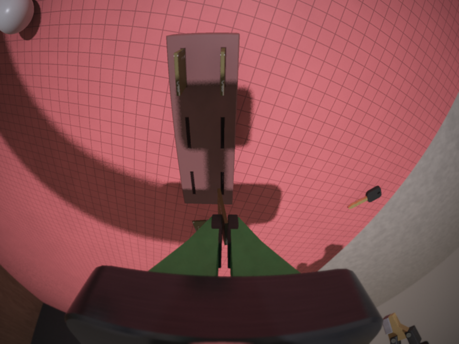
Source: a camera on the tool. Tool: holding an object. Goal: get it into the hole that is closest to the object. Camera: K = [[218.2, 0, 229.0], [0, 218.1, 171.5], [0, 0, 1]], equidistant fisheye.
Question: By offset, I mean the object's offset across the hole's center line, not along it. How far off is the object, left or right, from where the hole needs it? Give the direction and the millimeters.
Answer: 2.0 mm left

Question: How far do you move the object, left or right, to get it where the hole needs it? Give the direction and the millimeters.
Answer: 2.0 mm right

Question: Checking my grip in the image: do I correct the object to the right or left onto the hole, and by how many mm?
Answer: Right, 2.0 mm

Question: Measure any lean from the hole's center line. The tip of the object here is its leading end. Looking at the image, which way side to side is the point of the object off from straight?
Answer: Left

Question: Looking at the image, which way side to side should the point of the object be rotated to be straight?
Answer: Right

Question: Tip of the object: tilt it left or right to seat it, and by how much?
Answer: Right by 10°
